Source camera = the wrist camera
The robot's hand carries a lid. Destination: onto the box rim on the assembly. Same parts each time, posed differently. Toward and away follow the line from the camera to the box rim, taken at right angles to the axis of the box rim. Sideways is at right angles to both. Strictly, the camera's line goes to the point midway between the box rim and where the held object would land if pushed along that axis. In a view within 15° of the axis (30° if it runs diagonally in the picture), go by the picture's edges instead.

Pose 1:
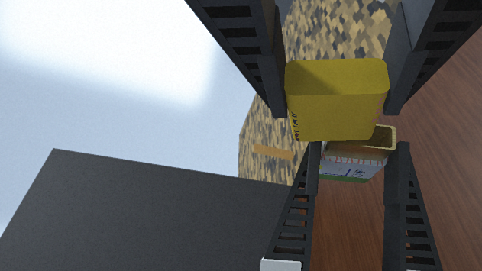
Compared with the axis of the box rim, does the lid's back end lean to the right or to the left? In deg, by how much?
7.6° left
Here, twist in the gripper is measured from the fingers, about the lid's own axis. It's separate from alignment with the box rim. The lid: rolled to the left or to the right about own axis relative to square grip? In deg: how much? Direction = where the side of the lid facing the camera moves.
0.0°
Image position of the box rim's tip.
(362, 134)
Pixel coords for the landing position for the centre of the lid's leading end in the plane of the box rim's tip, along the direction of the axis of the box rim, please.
(331, 128)

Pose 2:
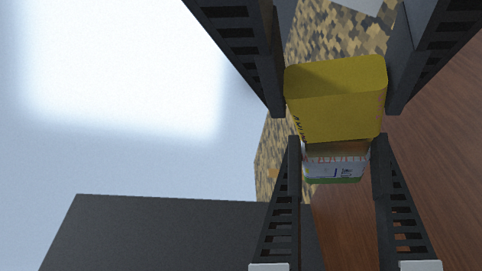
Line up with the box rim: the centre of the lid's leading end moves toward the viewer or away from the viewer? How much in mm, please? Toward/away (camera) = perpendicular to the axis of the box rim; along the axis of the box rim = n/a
0.1 mm away
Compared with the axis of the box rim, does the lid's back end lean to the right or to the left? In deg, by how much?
7.6° left
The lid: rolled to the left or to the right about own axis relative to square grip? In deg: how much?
0.1° left
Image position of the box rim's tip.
(338, 130)
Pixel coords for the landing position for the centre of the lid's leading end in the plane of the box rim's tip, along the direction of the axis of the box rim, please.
(338, 131)

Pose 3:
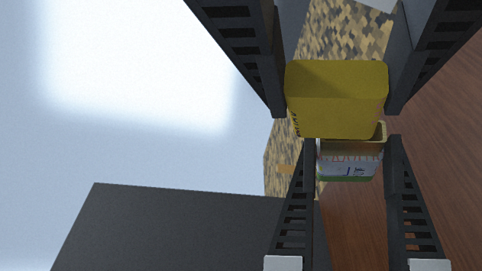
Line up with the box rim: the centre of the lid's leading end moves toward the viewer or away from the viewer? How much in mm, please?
2.2 mm away
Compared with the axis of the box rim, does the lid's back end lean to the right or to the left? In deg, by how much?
0.9° left
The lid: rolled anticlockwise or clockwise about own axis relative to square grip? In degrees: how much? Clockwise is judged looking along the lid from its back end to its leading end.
4.6° clockwise
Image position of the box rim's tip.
(353, 131)
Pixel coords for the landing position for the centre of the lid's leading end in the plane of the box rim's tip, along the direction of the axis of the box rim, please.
(333, 132)

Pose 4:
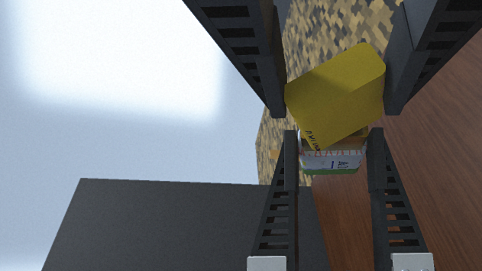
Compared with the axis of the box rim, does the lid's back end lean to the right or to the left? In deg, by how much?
10.5° left
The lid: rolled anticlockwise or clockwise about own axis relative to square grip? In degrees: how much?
24.8° anticlockwise
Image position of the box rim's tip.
(333, 126)
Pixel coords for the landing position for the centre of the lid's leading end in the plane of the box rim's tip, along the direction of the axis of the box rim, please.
(340, 126)

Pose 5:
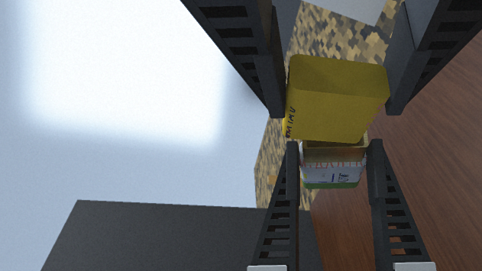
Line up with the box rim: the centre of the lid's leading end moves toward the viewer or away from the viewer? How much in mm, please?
0.9 mm away
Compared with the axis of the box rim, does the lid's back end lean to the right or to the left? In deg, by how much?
11.3° right
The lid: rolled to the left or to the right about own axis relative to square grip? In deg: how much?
0.0°
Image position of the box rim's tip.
(334, 137)
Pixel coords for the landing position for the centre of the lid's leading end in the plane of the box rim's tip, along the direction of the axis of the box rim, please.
(321, 137)

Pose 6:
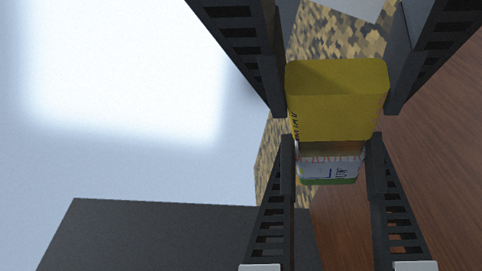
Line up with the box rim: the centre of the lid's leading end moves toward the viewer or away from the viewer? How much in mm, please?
0.0 mm
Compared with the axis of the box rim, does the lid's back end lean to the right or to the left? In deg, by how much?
0.0°
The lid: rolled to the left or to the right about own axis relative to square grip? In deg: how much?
0.0°
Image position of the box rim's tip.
(331, 129)
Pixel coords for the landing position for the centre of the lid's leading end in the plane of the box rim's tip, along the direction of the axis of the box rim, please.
(331, 129)

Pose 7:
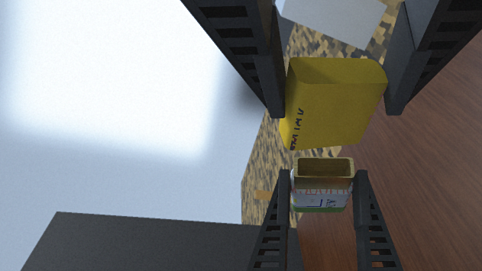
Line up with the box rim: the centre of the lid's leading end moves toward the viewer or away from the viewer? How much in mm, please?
1.6 mm toward
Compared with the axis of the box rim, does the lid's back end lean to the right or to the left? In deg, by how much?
8.3° right
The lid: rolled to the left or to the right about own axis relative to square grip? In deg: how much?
18.2° right
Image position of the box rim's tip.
(324, 167)
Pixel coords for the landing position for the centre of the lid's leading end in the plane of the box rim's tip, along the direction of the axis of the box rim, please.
(317, 163)

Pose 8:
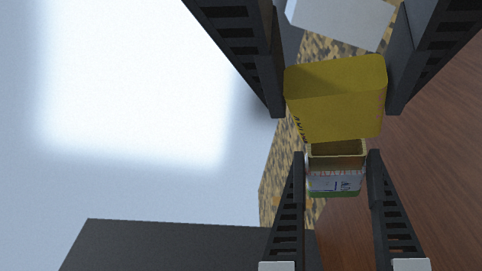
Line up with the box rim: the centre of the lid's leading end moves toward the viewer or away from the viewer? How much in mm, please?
5.1 mm away
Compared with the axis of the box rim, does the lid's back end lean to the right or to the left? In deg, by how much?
6.5° left
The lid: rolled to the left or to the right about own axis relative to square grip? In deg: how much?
0.3° right
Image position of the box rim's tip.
(336, 147)
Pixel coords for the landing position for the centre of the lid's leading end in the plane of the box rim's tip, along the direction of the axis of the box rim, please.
(336, 155)
